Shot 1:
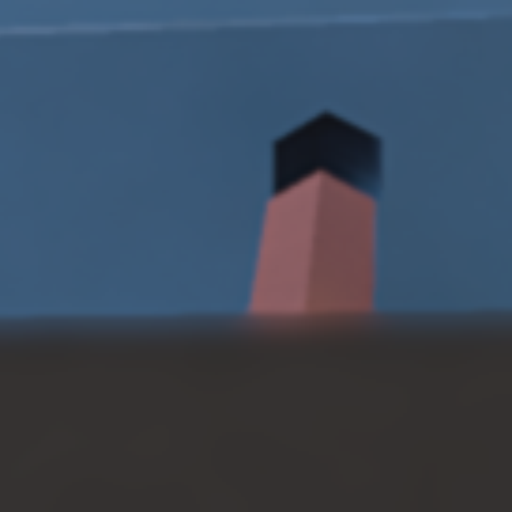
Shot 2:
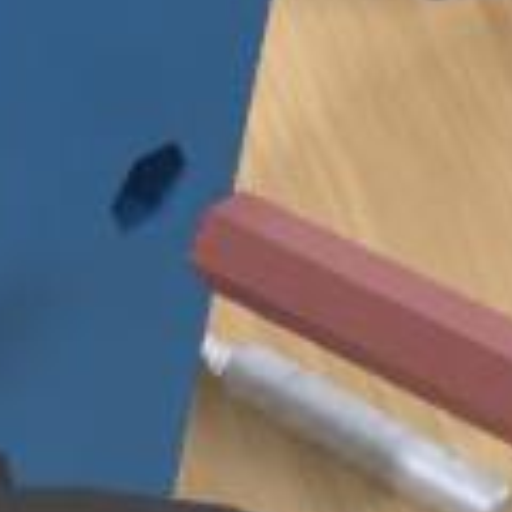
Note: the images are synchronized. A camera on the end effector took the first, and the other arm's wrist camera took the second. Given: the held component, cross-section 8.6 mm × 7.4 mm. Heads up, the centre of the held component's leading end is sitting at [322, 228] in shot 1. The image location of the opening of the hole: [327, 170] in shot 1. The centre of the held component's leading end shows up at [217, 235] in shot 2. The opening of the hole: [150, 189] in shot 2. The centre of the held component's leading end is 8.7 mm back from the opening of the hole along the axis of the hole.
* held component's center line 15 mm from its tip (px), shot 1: [314, 300]
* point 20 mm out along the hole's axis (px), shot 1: [345, 287]
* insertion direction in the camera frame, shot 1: [-0.07, -0.53, 0.85]
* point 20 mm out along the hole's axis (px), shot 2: [318, 311]
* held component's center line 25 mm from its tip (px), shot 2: [469, 361]
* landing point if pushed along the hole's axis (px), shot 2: [145, 183]
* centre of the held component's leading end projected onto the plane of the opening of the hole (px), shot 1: [315, 179]
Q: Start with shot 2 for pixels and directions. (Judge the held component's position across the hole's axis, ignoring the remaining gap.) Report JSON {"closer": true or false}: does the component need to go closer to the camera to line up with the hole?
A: {"closer": false}
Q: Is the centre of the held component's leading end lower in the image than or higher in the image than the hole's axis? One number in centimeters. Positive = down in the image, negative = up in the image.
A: -0.02
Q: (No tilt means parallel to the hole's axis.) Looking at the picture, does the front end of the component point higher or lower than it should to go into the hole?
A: lower
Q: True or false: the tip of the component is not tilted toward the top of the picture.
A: True
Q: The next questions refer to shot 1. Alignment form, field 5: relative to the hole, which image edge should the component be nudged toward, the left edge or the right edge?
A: Right edge
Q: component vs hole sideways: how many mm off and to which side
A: 1.0 mm, left
